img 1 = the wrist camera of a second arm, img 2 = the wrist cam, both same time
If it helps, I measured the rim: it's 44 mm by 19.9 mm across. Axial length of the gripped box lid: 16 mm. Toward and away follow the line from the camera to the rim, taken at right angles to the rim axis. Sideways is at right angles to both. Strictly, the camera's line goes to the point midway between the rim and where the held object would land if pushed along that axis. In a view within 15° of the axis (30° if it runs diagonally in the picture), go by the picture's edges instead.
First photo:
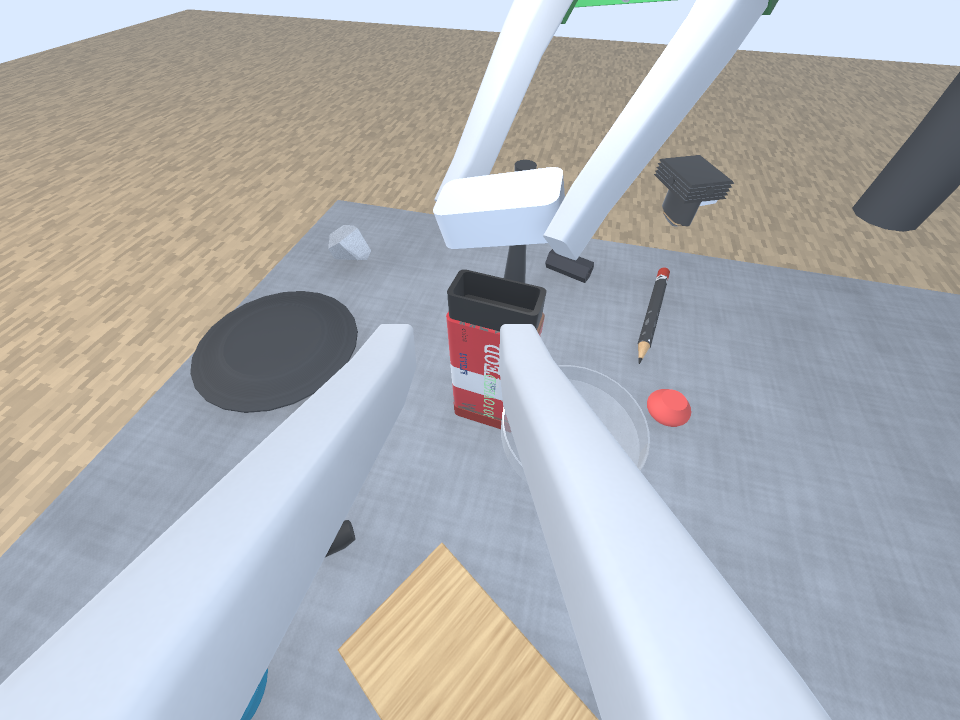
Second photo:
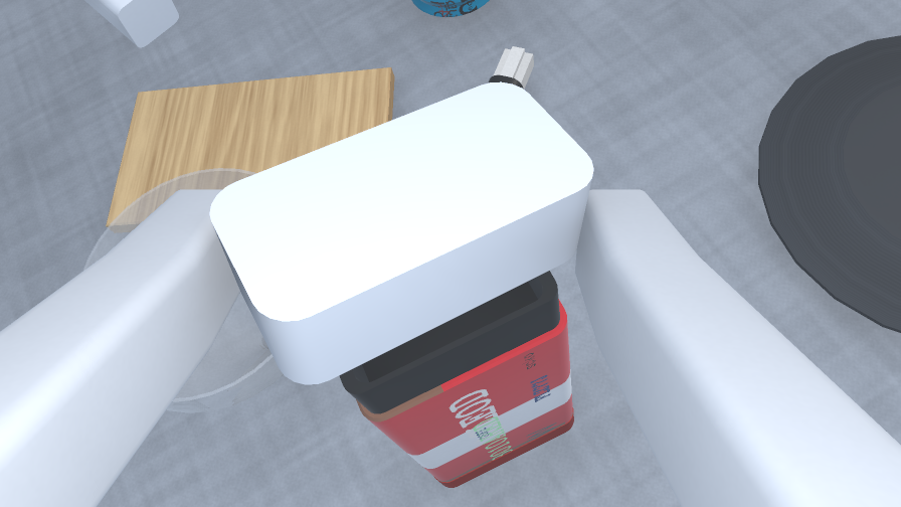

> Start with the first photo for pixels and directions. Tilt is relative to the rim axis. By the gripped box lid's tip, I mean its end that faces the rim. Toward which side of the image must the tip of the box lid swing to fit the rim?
Left

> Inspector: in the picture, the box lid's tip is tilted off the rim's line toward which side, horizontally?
Right

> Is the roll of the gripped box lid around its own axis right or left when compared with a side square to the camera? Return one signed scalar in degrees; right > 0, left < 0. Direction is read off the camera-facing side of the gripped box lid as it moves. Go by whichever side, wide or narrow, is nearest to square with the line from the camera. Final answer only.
-18

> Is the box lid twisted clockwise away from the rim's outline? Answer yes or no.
No

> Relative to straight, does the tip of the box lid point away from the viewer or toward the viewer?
away

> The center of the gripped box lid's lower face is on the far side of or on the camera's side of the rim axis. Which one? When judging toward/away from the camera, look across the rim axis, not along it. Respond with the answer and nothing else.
far side

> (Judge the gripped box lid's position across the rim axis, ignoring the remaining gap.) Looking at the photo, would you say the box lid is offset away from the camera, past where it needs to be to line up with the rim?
Yes

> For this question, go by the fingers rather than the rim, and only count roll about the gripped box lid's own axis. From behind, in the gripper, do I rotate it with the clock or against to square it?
with

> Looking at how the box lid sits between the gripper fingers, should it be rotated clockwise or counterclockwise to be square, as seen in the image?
Clockwise

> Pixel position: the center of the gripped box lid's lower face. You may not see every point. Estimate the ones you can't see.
[504, 227]

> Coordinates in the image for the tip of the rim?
[496, 291]

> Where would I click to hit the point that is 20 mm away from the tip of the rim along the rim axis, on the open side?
[498, 255]

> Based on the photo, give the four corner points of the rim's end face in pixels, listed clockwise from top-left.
[460, 268], [547, 288], [537, 316], [445, 293]

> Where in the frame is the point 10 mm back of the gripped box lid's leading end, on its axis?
[499, 205]

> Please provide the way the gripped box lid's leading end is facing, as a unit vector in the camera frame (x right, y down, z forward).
[0.24, 0.58, 0.78]

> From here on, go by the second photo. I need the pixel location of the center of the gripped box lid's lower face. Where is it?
[412, 259]

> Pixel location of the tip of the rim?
[435, 302]

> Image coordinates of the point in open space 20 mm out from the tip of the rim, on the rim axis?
[413, 257]

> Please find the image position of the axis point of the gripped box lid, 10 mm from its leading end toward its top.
[408, 216]

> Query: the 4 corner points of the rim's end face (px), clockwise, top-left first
[313, 309], [515, 211], [563, 294], [348, 399]

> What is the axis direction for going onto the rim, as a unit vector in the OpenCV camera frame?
[0.16, 0.42, 0.89]

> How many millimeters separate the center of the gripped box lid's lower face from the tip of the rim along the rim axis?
30 mm

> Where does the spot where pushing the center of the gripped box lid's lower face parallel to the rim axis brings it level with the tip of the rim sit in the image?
[445, 327]

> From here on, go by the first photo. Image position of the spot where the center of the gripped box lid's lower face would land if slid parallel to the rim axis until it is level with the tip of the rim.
[501, 283]
